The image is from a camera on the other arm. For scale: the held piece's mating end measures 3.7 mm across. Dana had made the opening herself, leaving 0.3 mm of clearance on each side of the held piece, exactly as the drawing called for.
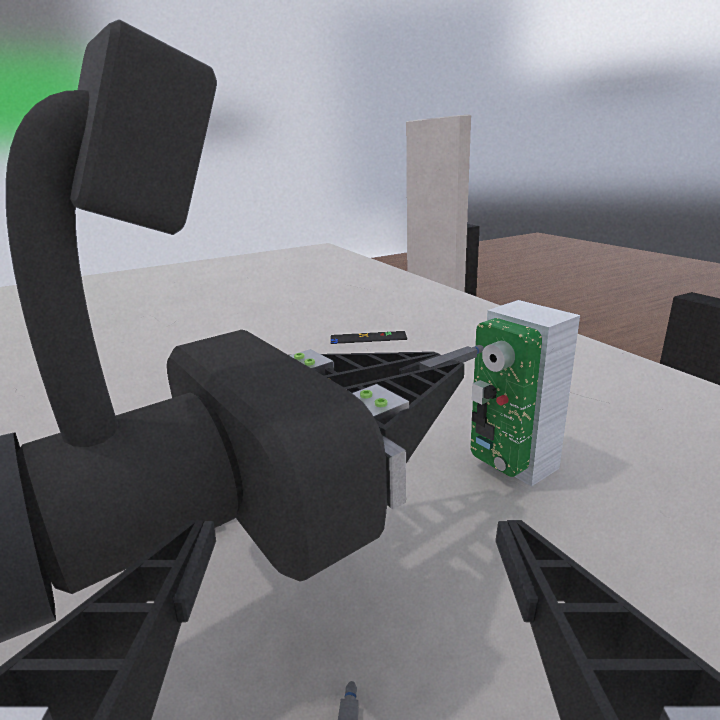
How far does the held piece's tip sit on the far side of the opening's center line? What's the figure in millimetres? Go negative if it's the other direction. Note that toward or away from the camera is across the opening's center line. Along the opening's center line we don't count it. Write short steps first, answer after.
Tip at (481, 347), opening at (493, 358)
Gap along the axis ≈ 2.7 mm
Pushed straight in, it lands at (485, 346)
Its miss has a component of 2.1 px away from the camera
Scale that way ≈ 1.63 px/mm
Offset = 2.1 / 1.63 = 1.3 mm
Answer: 1.3

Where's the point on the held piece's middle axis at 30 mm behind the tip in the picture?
(433, 366)

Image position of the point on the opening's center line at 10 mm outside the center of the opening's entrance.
(478, 364)

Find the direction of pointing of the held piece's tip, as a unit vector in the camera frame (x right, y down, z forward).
[0.81, -0.27, 0.52]
